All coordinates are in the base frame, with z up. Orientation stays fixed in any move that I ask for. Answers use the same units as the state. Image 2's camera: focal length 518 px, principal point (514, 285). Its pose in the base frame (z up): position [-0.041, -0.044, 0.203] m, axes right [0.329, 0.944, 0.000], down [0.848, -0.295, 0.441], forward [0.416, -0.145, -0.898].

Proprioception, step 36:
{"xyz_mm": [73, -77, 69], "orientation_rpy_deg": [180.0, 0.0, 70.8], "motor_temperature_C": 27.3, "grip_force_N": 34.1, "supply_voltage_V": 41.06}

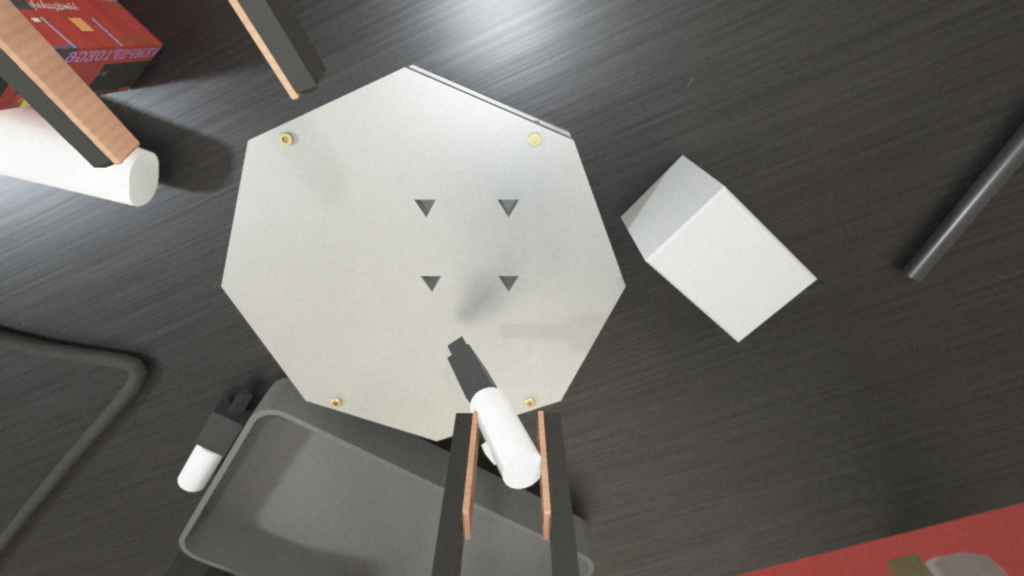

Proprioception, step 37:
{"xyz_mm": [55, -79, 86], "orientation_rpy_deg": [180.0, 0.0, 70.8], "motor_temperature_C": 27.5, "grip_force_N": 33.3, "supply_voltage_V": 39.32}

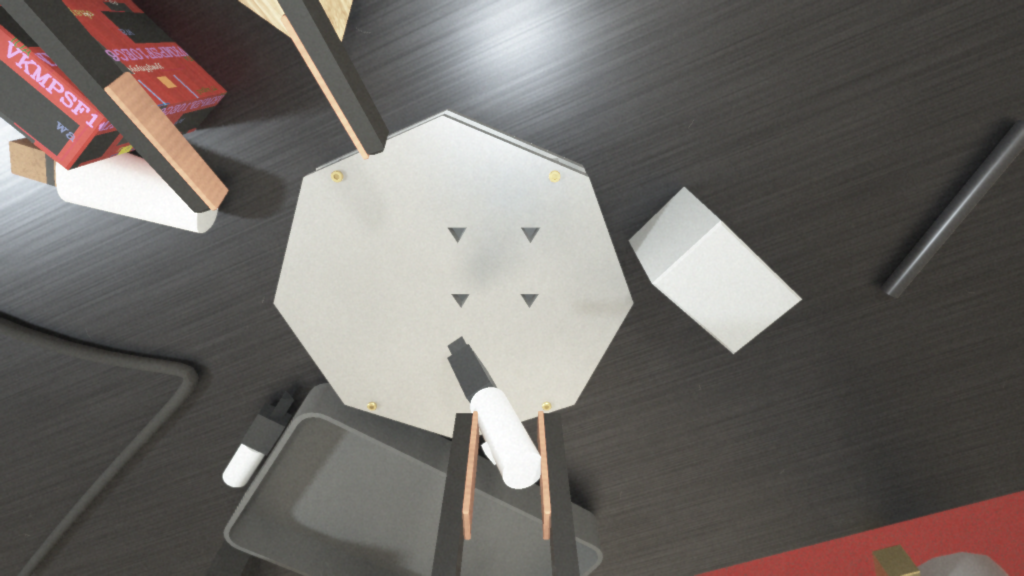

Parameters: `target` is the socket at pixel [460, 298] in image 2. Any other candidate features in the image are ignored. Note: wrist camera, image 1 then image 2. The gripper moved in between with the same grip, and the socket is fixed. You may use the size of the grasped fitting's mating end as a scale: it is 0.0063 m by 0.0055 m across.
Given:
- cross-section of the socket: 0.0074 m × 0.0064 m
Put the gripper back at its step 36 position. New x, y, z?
[73, -77, 69]

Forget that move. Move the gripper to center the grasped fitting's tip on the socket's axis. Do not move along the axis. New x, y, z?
[51, -79, 86]

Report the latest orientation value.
[180.0, 0.0, 70.8]
